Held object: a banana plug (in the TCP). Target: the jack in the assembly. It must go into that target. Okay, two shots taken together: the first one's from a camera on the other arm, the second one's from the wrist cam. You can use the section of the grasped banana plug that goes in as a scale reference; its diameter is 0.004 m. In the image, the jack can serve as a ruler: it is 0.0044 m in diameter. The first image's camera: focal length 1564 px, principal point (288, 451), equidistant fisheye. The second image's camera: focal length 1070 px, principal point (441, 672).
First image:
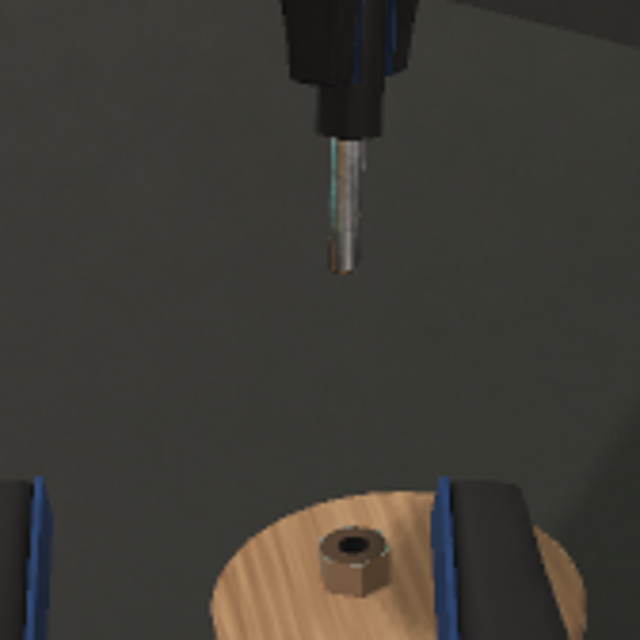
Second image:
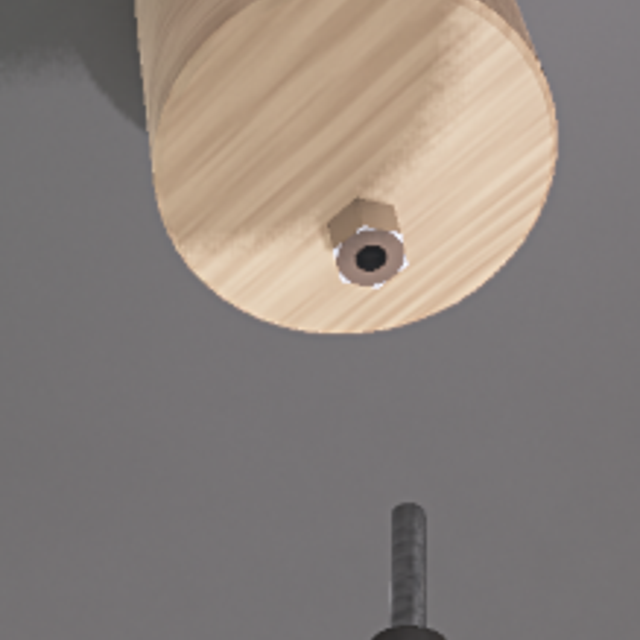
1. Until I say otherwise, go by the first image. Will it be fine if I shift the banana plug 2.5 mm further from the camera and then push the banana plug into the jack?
No. That move goes the wrong way. Tilt the banana plug's back end 5° to the left and 9° nearer to the camera, pivoting on its leading end. Shift the banana plug 2.5 mm nearer to the camera. Then push it straight in.
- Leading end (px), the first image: (342, 271)
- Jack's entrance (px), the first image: (353, 545)
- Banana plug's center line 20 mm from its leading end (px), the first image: (348, 117)
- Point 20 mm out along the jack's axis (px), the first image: (348, 420)
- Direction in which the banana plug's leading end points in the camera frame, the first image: [-0.03, 0.93, 0.37]
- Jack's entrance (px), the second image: (370, 258)
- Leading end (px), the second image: (408, 509)
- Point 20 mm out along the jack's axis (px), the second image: (397, 370)
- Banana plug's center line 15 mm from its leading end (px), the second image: (408, 620)
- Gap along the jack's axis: 40.5 mm
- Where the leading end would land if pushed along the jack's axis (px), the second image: (354, 266)
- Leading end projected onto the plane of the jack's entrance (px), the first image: (354, 535)
